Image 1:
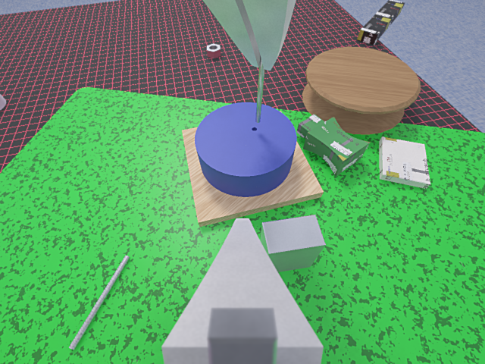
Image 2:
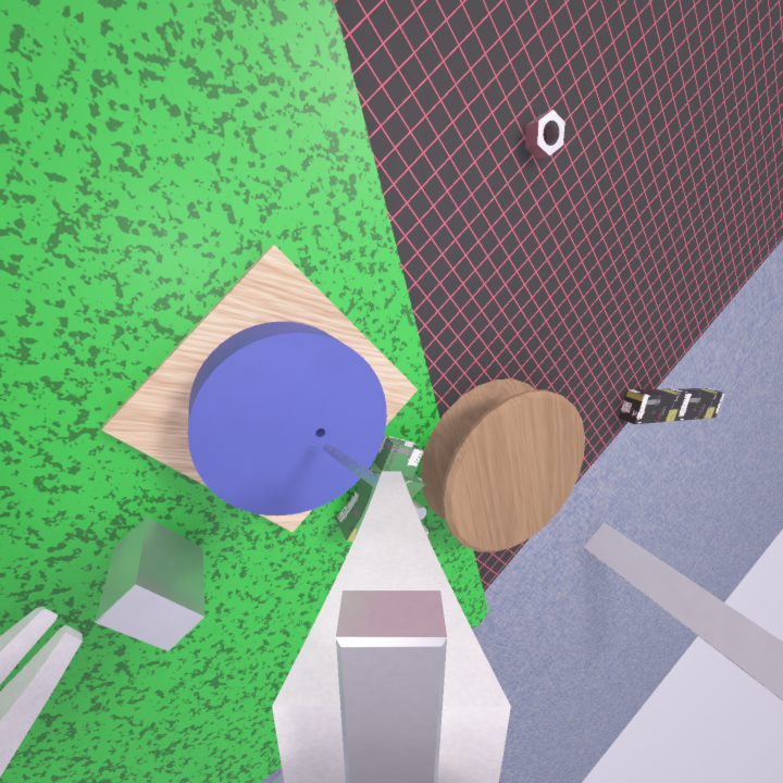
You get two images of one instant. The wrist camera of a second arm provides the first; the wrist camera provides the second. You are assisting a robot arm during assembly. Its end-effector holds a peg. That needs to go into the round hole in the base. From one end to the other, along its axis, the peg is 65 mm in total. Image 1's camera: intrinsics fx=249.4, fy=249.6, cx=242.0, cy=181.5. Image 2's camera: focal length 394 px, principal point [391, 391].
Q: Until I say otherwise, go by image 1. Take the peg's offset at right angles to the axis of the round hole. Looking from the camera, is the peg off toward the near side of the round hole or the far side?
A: Near side
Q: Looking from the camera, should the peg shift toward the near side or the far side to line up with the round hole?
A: Far side
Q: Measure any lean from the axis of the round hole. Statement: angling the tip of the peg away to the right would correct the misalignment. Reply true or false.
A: true
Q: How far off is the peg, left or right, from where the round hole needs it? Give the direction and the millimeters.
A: 2.7 mm right
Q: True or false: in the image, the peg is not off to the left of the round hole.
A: True
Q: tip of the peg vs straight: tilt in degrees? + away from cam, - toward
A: -12°
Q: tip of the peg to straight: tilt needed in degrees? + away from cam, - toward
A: +12°
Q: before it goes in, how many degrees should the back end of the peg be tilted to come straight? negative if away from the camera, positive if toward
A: +12°
